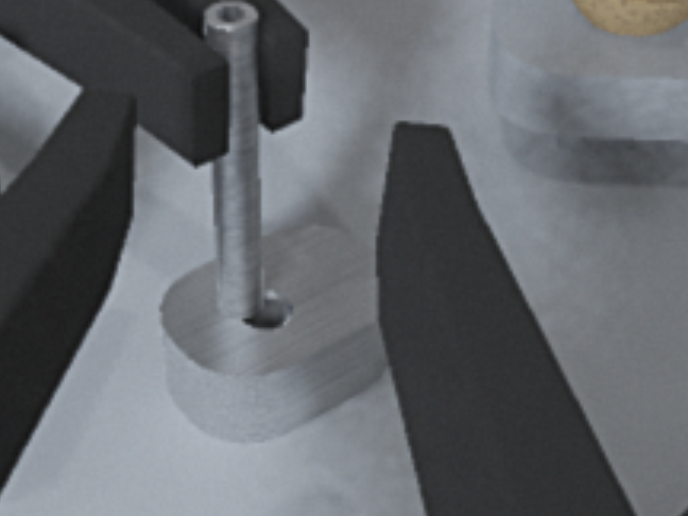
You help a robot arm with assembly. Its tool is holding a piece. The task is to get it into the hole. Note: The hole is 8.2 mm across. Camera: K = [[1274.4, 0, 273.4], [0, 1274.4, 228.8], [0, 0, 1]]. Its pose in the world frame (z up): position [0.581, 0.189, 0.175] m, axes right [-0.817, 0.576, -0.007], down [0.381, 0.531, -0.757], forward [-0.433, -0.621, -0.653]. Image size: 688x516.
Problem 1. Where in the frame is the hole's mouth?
[265, 310]
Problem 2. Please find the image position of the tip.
[240, 303]
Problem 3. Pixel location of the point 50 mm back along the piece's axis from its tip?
[232, 66]
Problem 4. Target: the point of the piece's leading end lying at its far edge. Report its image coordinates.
[240, 288]
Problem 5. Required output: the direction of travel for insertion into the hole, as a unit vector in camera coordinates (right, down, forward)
[0.01, 0.76, 0.65]
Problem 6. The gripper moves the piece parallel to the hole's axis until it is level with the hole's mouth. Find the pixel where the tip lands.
[240, 304]
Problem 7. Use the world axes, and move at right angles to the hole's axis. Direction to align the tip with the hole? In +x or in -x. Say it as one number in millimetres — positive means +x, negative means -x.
-2.7
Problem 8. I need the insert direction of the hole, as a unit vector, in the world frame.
[0.00, 0.00, -1.00]
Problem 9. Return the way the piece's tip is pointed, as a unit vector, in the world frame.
[0.00, 0.00, -1.00]
